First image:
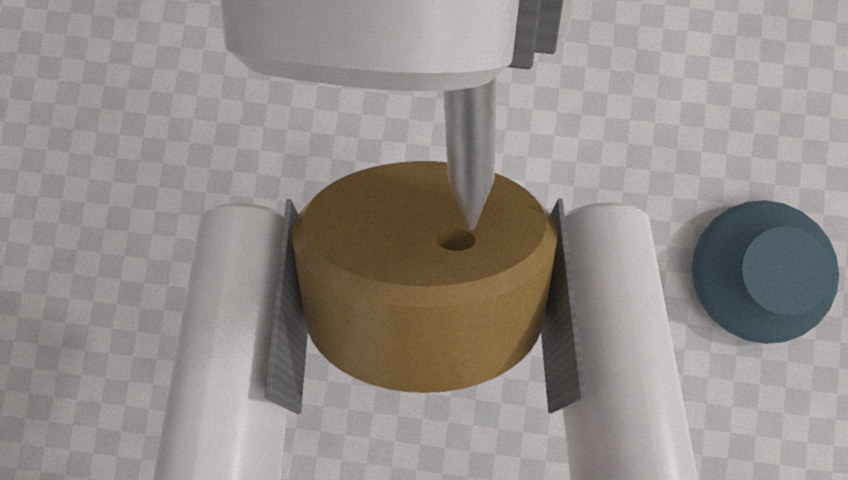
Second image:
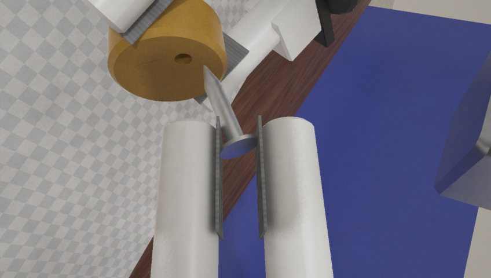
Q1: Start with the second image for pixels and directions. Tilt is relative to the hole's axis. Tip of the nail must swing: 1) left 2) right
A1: 2
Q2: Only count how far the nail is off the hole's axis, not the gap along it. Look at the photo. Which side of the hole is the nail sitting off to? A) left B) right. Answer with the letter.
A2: B
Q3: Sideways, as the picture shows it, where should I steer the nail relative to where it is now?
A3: Further left
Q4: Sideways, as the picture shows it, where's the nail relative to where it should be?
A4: Too far right
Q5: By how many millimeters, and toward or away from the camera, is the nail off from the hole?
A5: 4.1 mm toward the camera.
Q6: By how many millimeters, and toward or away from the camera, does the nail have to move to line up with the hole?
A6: 4.1 mm away from the camera.
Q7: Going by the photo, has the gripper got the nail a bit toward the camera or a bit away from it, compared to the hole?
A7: A bit toward the camera, 4.1 mm.
